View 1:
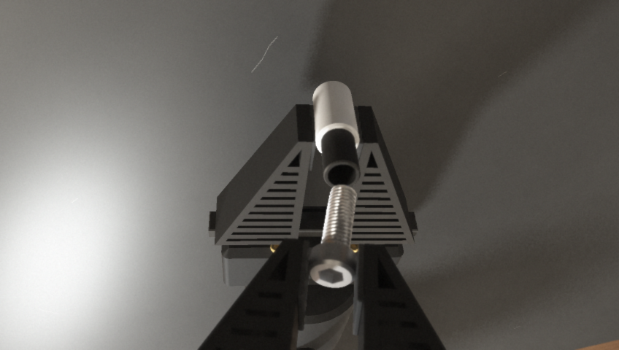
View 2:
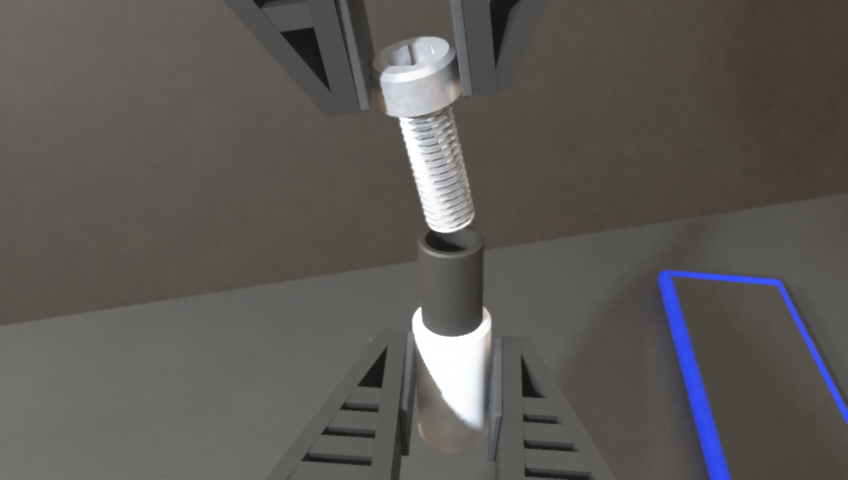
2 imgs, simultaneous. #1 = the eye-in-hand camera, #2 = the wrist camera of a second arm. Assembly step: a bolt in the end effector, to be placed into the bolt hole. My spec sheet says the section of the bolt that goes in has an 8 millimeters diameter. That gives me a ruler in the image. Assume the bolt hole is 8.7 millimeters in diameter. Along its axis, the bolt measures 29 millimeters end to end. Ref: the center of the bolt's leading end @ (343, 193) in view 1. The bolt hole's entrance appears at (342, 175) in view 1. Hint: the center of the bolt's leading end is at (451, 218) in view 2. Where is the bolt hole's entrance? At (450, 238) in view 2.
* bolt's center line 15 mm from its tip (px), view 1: (337, 233)
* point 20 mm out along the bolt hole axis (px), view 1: (348, 223)
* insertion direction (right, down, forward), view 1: [-0.03, -0.64, 0.77]
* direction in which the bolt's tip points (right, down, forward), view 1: [0.15, -0.72, 0.68]
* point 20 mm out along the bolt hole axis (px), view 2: (448, 127)
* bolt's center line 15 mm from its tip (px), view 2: (431, 139)
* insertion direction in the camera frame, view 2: [0.03, 0.85, 0.53]
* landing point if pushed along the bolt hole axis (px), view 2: (451, 245)
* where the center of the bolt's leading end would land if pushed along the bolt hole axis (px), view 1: (341, 181)
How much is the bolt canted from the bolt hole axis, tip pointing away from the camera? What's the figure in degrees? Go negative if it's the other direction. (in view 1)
-5
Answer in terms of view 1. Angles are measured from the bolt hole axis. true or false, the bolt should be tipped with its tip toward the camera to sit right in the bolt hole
false
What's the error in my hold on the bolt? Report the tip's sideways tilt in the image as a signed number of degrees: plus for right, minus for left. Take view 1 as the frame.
12°
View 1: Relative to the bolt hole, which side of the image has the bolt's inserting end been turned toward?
Right
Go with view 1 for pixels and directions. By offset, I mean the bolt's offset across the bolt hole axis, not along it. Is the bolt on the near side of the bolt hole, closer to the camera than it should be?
No
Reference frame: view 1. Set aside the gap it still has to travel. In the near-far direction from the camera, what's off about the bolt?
It's too far from the camera.
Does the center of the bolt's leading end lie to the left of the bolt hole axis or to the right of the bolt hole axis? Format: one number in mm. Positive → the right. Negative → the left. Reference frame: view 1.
-0.3
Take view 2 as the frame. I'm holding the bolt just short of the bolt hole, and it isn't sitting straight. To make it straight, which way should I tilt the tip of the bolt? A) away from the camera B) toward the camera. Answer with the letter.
B
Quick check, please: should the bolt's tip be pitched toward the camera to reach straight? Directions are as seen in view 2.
Yes
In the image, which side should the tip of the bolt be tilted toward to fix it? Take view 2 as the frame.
Left
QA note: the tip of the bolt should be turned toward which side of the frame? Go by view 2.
Left
